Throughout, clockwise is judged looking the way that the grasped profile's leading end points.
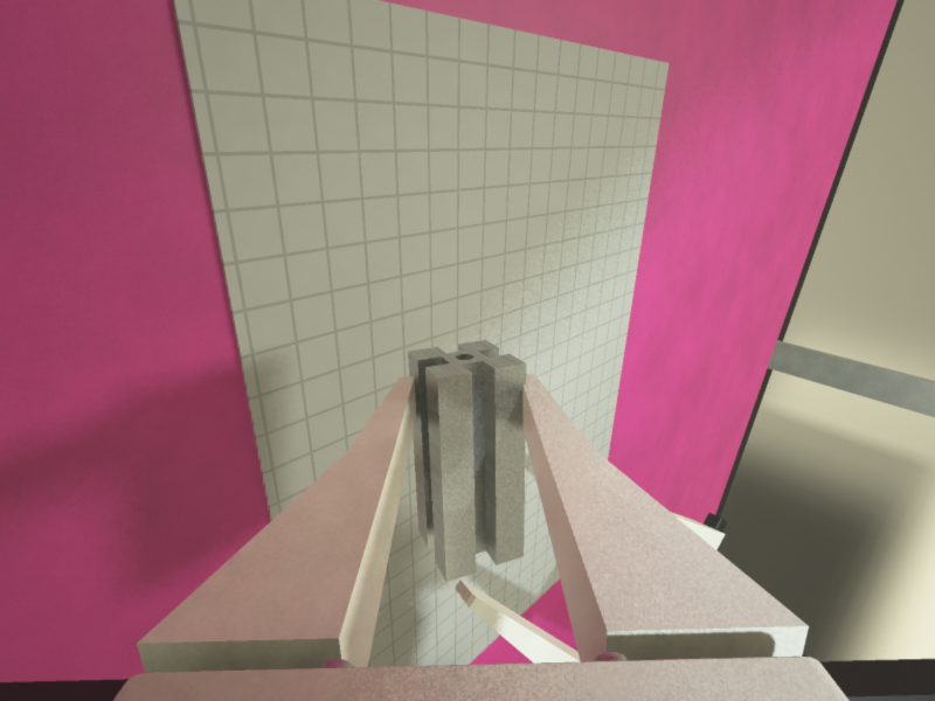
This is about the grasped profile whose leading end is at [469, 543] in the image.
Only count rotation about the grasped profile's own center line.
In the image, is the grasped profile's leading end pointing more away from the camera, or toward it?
Away
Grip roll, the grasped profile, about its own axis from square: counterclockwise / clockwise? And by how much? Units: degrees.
23° counterclockwise
